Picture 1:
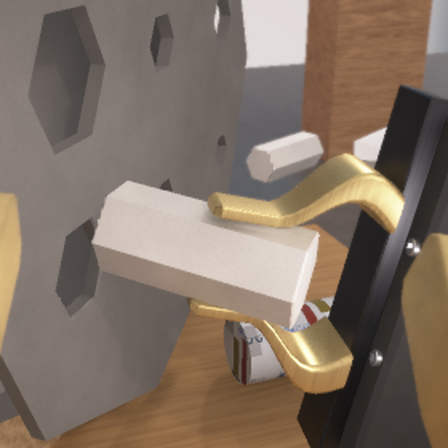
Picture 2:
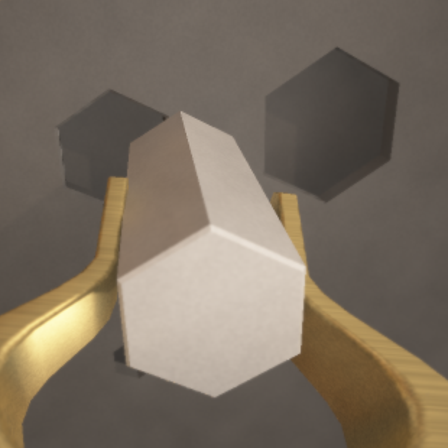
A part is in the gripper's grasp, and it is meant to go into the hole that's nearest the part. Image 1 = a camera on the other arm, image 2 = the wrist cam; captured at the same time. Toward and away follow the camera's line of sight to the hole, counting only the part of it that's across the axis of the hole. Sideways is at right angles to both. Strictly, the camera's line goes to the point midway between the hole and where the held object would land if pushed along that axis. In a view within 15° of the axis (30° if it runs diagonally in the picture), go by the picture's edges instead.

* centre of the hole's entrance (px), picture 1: (82, 268)
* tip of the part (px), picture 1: (112, 224)
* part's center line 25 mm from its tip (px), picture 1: (190, 247)
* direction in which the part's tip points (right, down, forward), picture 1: [-0.92, -0.26, 0.29]
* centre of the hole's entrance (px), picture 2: (115, 153)
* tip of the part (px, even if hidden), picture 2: (182, 167)
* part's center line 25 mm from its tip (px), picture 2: (191, 210)
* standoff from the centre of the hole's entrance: 10 mm
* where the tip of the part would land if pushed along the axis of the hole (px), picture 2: (174, 154)
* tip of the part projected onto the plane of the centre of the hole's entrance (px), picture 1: (82, 220)
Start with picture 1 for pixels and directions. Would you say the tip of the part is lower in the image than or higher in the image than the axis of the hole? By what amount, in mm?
14 mm higher
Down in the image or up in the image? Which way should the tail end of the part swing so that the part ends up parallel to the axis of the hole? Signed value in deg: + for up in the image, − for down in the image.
+7
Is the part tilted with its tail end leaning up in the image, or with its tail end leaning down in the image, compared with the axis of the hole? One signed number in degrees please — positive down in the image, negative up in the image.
+7
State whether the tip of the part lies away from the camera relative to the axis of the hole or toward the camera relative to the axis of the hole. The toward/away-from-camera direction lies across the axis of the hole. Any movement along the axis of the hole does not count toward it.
toward
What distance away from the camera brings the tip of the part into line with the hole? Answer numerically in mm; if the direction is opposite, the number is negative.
+5
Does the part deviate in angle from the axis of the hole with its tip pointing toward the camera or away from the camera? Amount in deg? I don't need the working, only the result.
4 degrees toward
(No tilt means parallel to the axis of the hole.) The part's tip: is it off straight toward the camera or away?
Toward, by 4°.
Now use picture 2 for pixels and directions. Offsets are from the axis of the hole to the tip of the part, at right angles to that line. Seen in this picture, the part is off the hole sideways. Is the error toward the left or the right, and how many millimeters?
Toward the right, 14 mm
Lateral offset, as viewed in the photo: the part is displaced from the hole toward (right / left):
Right
